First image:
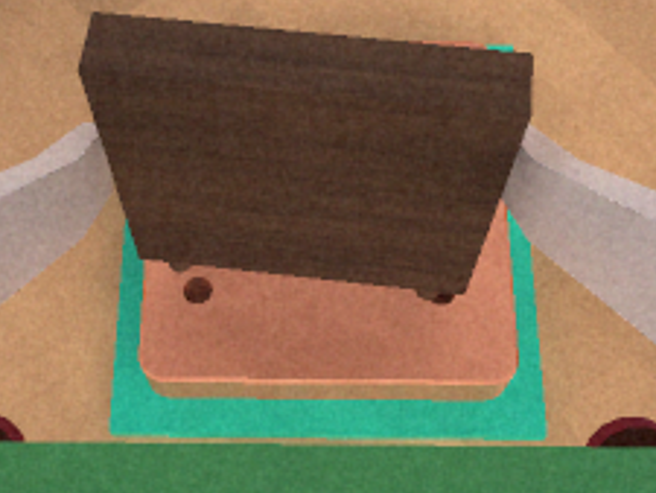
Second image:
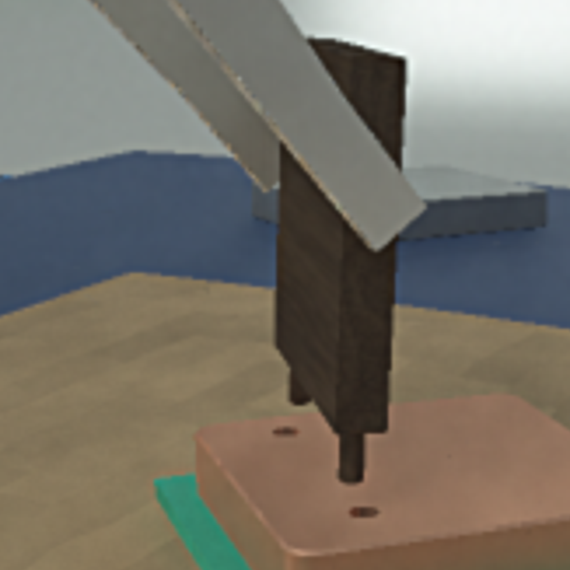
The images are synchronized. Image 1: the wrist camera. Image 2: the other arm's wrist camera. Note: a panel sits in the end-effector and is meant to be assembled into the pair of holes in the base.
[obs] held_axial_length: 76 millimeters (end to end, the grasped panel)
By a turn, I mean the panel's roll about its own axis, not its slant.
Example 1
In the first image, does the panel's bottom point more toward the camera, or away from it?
away
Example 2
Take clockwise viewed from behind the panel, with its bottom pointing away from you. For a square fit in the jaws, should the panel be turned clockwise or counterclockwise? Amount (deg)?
counterclockwise, 6 degrees
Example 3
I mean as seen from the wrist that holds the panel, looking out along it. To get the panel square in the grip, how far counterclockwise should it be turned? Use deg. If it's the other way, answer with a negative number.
+6
